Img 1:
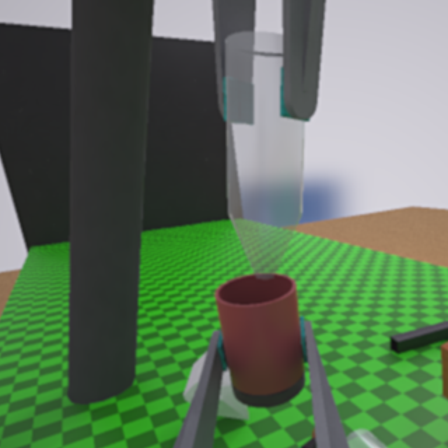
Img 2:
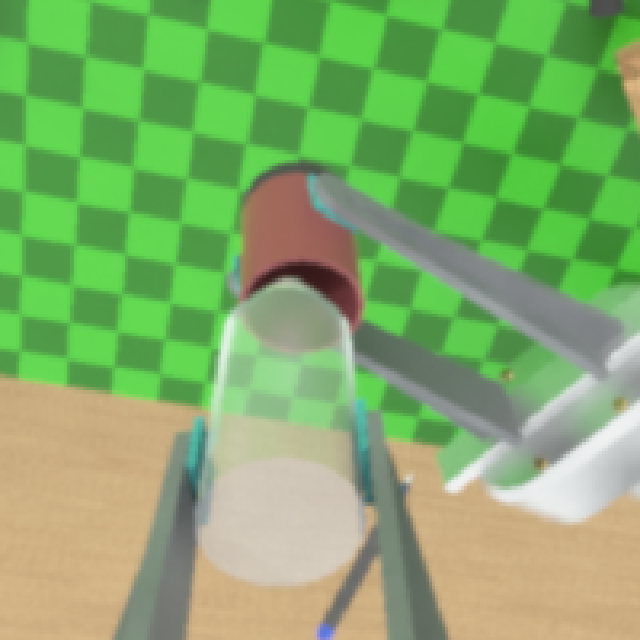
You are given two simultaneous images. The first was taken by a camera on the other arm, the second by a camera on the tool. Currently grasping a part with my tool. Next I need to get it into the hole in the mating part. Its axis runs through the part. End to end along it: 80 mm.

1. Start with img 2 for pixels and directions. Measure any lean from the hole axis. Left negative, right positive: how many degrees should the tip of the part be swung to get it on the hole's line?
-2°
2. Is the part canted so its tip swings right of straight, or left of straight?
Right
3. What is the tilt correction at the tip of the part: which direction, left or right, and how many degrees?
Left, 2°
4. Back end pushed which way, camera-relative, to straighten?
Away from the camera.
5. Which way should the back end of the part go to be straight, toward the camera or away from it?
Away from the camera, by 10°.
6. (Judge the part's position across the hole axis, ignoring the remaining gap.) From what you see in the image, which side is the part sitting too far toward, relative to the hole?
The left
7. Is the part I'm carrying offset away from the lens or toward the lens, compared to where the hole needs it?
It's offset toward the lens.
